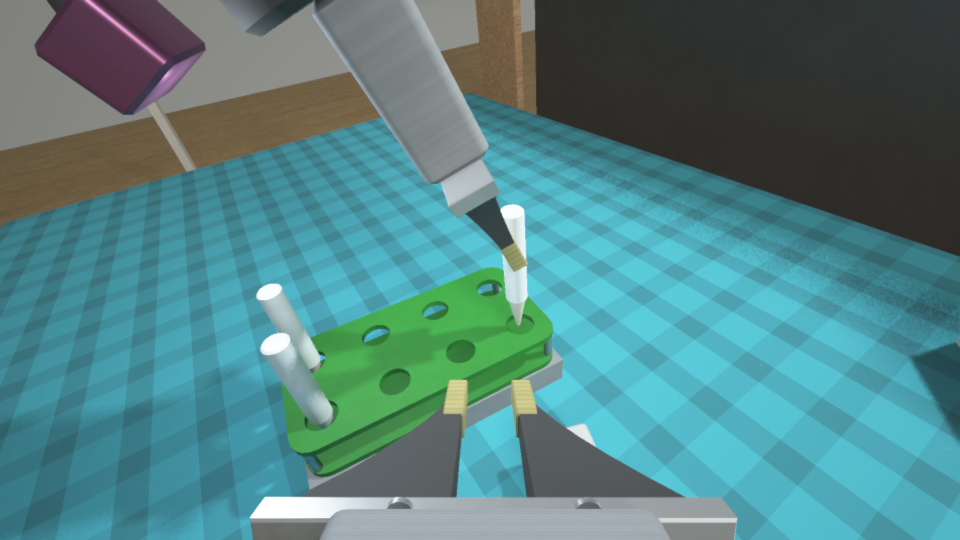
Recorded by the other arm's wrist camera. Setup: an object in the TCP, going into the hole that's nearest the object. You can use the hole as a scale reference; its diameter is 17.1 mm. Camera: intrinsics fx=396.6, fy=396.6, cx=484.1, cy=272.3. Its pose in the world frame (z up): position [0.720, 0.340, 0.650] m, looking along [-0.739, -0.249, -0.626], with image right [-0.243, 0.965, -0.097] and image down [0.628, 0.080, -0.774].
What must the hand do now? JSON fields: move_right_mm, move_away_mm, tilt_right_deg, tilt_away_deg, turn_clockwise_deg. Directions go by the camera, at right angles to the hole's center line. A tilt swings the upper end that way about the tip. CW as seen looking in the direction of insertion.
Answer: {"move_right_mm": 0.9, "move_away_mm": 1.8, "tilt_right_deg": 0, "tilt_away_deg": 0, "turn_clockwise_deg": 0}
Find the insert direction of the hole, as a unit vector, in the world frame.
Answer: [0.00, 0.00, -1.00]
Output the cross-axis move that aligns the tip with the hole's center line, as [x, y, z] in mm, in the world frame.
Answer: [-2.0, 0.4, 0.0]
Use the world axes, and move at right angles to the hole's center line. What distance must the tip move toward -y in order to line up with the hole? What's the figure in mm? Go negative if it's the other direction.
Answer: -0.4
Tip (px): (518, 324)
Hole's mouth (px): (519, 323)
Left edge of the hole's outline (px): (505, 324)
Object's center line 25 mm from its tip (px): (516, 293)
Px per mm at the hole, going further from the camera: 1.2
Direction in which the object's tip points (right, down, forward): [0.10, 0.77, 0.63]
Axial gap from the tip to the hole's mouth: 1.5 mm
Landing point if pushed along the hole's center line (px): (518, 326)
